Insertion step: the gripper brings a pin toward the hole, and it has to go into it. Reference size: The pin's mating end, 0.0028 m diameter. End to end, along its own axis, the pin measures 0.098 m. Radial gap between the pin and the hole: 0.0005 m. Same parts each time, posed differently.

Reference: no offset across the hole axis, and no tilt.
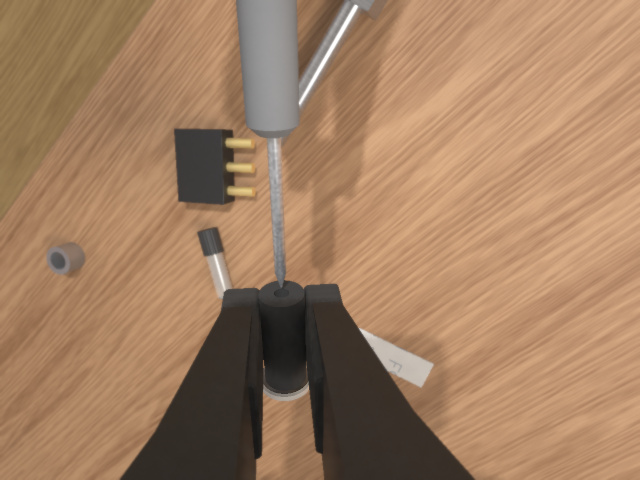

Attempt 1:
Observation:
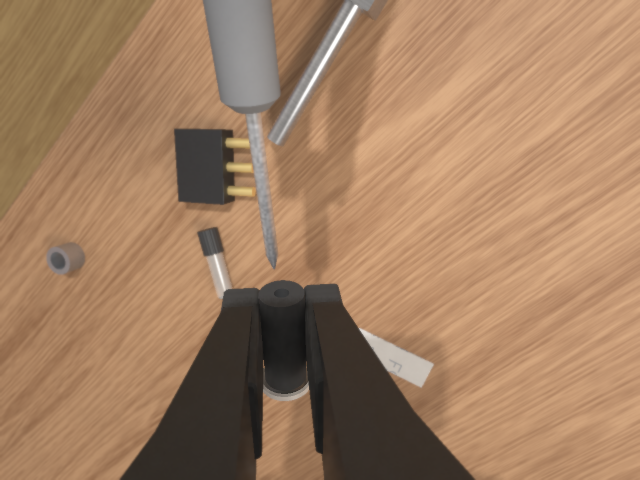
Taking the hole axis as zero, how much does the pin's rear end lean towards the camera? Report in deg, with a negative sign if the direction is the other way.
6
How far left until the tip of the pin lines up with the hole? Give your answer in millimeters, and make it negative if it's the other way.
-1
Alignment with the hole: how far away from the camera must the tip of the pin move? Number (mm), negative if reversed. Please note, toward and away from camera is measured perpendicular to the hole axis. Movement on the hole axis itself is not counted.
3
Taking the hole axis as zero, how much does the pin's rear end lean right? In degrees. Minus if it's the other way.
-3

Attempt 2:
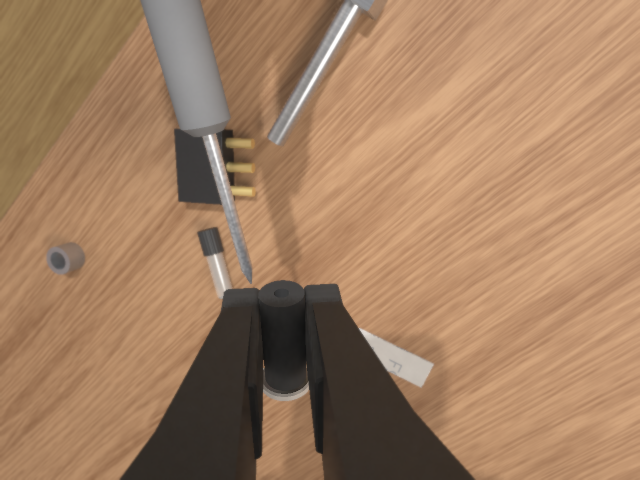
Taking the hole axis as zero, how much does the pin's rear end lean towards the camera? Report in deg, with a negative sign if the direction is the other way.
-5
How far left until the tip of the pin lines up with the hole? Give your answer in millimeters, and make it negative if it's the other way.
-7
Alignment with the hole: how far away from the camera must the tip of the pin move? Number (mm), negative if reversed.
-3
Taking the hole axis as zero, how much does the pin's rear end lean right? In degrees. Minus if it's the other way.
-9

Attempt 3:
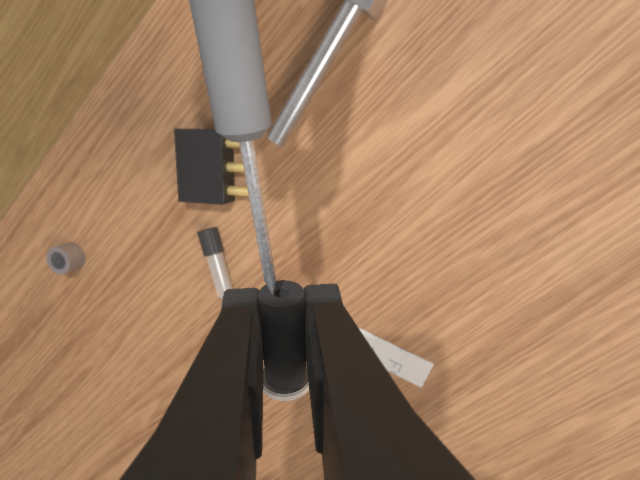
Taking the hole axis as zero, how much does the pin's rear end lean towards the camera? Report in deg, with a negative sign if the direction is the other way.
0
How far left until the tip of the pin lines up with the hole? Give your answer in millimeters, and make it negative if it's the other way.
-2
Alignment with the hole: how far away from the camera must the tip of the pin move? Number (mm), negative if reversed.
4
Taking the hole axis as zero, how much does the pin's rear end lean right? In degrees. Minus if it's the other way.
-5

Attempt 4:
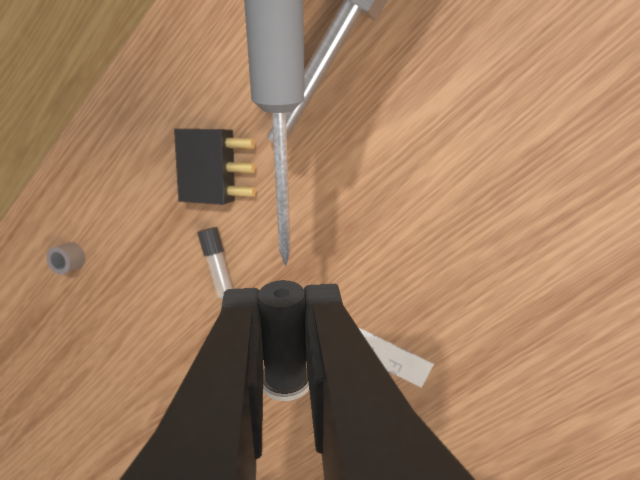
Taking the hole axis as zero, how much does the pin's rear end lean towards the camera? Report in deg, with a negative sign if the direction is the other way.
0
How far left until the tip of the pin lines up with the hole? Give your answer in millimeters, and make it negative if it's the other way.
1
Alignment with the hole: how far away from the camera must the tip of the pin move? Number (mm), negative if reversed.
-3
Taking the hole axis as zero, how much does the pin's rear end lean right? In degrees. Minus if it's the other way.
0

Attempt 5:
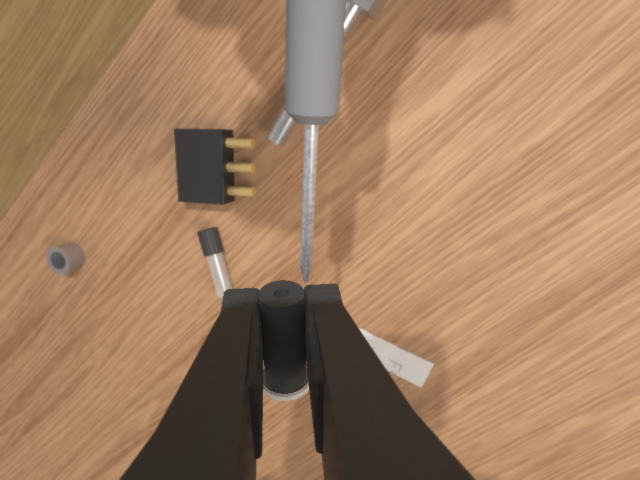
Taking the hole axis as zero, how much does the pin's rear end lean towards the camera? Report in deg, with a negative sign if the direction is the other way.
-3
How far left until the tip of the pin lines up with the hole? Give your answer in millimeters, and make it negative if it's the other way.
6
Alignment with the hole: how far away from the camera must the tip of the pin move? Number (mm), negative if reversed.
2
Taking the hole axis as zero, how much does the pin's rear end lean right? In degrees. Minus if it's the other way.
3

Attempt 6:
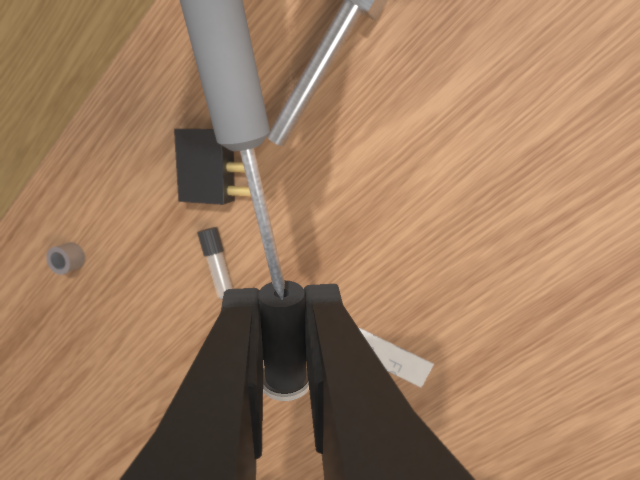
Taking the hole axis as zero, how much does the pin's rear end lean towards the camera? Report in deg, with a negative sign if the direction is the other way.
-3
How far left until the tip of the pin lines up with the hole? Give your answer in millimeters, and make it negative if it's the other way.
0
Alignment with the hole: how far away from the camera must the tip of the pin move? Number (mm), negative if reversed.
3
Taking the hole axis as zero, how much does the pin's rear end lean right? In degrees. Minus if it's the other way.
-9

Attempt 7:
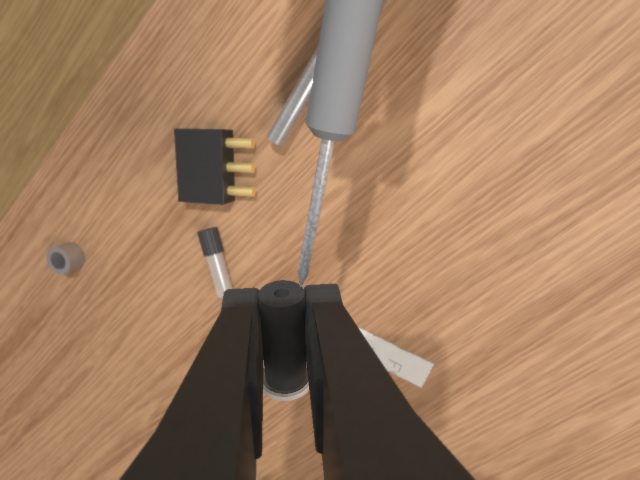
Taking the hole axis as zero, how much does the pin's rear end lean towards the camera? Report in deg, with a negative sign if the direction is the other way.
-4
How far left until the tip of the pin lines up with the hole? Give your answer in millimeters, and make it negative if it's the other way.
5
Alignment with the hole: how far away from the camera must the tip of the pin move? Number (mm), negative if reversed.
-2
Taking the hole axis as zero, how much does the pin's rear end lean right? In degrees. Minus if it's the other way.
11
